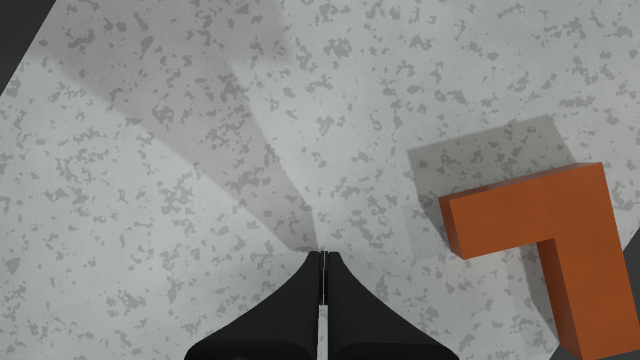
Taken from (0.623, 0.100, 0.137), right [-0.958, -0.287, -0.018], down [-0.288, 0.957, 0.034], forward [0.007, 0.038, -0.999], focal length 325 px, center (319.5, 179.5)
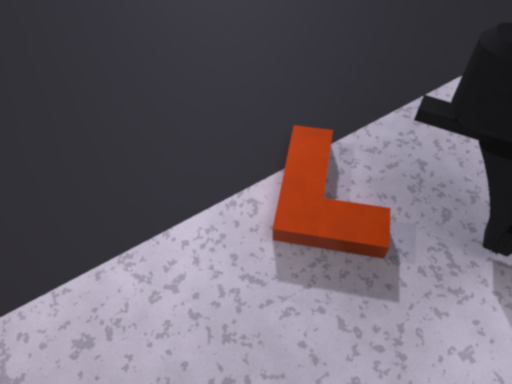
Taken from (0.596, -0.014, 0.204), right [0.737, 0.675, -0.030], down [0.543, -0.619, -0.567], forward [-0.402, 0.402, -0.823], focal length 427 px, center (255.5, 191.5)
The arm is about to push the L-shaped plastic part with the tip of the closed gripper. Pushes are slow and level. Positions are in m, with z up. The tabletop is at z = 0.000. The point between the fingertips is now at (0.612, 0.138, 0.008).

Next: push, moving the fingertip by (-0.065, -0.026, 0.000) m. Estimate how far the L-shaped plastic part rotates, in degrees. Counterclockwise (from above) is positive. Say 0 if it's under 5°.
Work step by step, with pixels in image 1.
The push goes from (324, 266) to (501, 252).
In image 1, it goes mostly right.
The center of mass is at (551, 245). Projected to the push's height, it's at (555, 246).
The push's line passes through the center of mass.
Pushing right, through the center of mass, slides it with almost no turn.
Answer: 0
